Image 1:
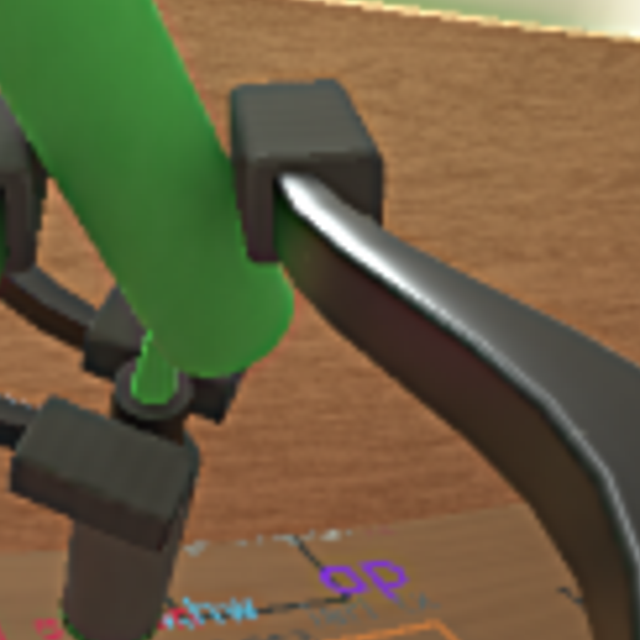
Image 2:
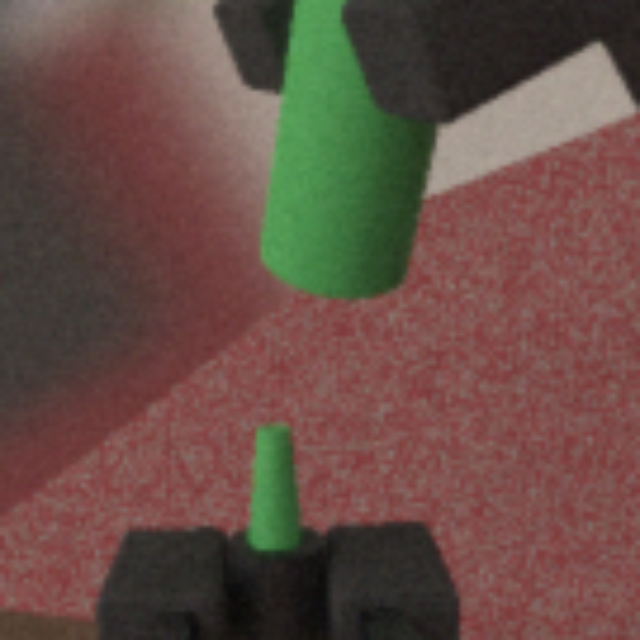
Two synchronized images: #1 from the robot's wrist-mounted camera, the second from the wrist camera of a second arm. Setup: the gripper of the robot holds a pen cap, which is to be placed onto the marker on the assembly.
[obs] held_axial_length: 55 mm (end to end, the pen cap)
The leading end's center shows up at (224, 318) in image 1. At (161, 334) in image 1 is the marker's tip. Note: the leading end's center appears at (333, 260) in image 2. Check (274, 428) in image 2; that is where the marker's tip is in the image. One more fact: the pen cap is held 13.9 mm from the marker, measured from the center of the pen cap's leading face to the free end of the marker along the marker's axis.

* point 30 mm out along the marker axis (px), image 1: (192, 141)
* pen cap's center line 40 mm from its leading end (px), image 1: (62, 20)
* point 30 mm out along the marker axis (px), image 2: (265, 84)
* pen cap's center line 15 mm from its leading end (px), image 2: (360, 112)
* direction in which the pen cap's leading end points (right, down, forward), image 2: [-0.12, 0.88, 0.47]
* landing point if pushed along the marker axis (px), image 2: (335, 405)
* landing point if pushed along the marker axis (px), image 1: (207, 396)
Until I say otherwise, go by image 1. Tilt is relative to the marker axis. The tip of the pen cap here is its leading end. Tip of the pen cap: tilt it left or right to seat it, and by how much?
Left by 25°
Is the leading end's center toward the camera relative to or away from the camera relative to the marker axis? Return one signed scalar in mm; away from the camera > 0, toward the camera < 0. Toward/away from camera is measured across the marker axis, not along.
-7.3
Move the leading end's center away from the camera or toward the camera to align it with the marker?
away
